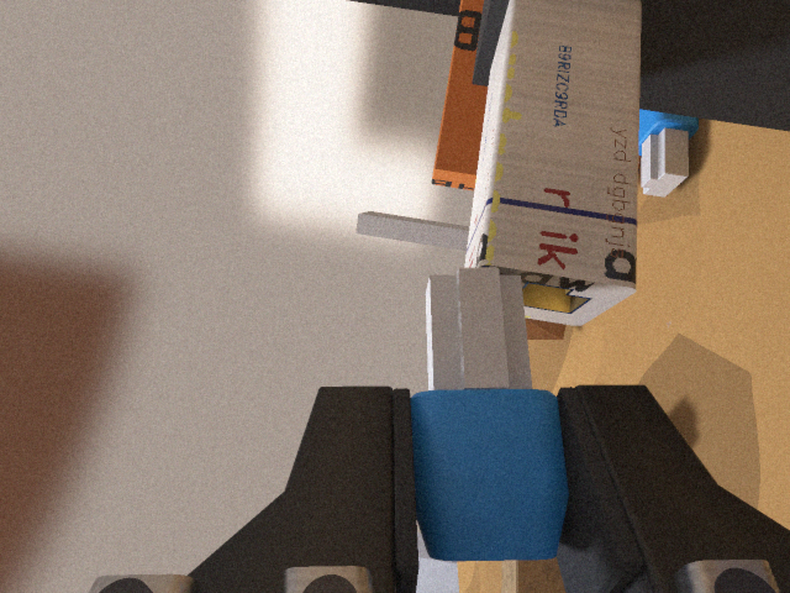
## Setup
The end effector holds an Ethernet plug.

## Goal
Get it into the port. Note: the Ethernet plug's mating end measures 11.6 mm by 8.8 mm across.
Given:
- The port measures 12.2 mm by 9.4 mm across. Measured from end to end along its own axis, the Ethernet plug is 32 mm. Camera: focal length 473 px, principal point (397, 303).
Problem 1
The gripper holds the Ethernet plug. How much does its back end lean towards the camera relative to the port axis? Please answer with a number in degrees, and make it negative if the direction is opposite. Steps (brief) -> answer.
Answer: If it were straight, the Ethernet plug would be seen about 70° from end-on
It's seen about 69° from end-on
Its back end leans 70 - 69 = 1° nearer to the camera, so its tip points further from the camera
=> 1
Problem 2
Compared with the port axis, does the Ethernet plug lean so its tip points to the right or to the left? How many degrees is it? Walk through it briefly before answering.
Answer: Tip at (470, 283)
30 mm back along its center line: (487, 531)
If it were straight, that would be at (440, 526)
The difference has a component of 47.5 px to the right
At about 8.97 px/mm, that's 47.5 / 8.97 = 5.3 mm
Its back end leans asin(5.3 / 30) = 10° that way, so its tip points to the left
=> 10° left
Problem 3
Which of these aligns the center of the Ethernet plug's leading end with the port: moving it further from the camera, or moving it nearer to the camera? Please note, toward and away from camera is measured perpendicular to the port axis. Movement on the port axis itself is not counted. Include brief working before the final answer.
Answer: Tip at (470, 283), port at (536, 299)
Gap along the axis ≈ 1.2 mm
Pushed straight in, it lands at (471, 274)
Its miss has a component of 18.5 px nearer to the camera
Scale that way ≈ 2.49 px/mm
Offset = 18.5 / 2.49 = 7.4 mm
=> further
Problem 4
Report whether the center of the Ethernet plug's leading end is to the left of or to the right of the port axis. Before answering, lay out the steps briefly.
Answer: Tip at (470, 283), port at (536, 299)
Gap along the axis ≈ 1.2 mm
Pushed straight in, it lands at (471, 274)
Its miss has a component of 66.9 px to the left
Scale that way ≈ 7.35 px/mm
Offset = 66.9 / 7.35 = 9.1 mm
=> left
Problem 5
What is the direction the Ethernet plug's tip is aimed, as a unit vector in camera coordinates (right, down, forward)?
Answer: [-0.01, -0.94, 0.33]
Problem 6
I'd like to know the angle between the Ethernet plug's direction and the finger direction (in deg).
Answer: 30
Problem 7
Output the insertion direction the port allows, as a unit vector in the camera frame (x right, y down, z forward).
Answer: [0.16, -0.94, 0.29]
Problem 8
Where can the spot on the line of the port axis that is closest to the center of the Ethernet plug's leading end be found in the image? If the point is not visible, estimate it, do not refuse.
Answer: (536, 307)
